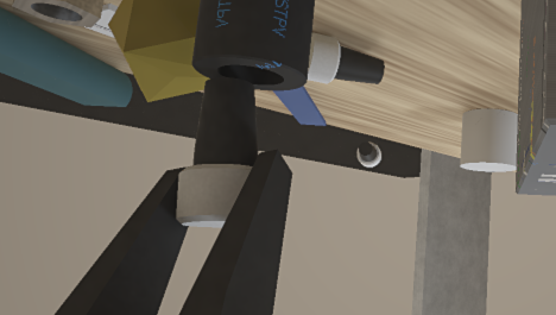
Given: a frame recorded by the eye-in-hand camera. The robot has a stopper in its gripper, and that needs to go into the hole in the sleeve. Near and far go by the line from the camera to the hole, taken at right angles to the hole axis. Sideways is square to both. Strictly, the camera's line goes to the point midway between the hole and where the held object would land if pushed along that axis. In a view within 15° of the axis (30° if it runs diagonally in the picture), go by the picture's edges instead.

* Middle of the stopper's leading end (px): (230, 85)
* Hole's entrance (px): (251, 75)
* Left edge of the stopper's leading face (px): (205, 82)
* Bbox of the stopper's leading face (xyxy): [205, 77, 254, 92]
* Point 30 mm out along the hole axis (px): (233, 225)
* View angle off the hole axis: 74.0°
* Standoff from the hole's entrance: 2 mm
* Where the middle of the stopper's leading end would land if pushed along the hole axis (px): (231, 77)
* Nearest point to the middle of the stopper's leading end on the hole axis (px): (250, 83)
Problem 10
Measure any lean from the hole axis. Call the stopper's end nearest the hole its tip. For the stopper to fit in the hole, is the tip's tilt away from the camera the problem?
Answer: Yes
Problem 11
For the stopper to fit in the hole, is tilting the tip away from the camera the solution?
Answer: No
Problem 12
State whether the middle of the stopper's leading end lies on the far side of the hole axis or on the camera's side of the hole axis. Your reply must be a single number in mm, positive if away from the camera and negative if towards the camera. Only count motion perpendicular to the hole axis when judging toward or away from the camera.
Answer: 4
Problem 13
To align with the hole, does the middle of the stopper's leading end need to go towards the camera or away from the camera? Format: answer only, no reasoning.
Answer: Towards
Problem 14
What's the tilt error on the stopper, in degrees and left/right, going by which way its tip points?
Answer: 3.6° left
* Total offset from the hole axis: 5 mm
